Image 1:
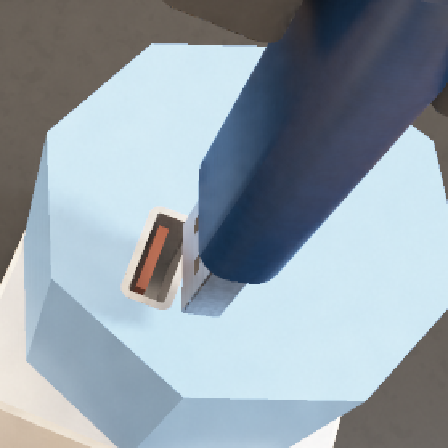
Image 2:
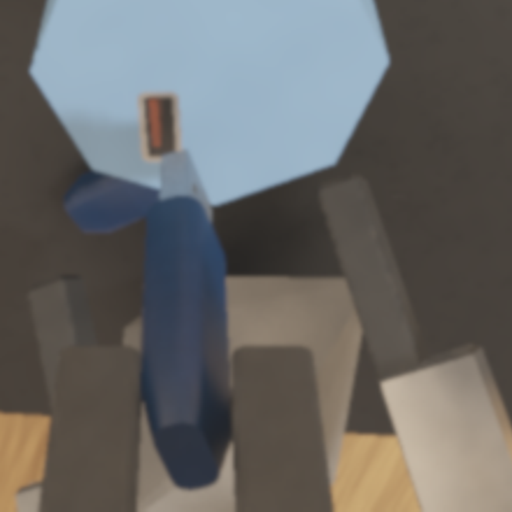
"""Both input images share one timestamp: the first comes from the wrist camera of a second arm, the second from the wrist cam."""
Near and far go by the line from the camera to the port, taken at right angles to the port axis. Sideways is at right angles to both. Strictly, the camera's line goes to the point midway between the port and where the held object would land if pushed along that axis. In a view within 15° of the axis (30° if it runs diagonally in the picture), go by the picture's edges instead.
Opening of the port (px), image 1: (160, 257)
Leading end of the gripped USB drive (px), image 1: (200, 270)
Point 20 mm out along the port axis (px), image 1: (208, 172)
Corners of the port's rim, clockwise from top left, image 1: (158, 212), (193, 225), (163, 304), (127, 290)
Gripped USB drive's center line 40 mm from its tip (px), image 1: (375, 21)
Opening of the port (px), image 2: (160, 127)
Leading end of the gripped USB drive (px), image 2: (186, 180)
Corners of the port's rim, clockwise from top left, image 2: (143, 97), (172, 96), (176, 156), (147, 156)
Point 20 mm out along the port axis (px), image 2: (154, 218)
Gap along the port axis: 0.0077 m
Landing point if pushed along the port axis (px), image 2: (187, 147)
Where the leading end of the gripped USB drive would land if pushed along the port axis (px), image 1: (182, 297)
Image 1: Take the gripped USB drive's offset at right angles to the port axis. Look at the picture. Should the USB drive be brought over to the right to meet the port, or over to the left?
left
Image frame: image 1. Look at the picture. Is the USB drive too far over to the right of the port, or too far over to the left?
right
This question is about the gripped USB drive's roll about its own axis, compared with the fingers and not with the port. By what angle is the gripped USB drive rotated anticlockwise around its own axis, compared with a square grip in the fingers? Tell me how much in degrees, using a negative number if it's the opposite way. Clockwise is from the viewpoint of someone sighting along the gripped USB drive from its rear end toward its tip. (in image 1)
18.7
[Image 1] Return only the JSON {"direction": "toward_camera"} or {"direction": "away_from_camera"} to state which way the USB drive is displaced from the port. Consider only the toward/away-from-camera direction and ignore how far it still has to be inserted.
{"direction": "toward_camera"}
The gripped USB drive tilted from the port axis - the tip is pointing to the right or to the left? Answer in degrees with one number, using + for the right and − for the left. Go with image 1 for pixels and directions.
-0.6
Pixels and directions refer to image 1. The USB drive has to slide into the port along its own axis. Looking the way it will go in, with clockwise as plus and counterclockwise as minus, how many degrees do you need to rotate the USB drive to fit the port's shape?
+16.1°
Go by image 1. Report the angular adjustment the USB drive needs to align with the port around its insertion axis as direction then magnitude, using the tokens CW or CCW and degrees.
CW 16.1
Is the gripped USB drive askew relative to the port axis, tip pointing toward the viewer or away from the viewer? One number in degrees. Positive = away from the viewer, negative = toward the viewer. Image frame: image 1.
-2.3
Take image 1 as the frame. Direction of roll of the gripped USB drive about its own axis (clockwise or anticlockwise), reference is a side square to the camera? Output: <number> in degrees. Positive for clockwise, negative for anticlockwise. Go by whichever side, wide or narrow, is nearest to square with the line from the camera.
-29.3
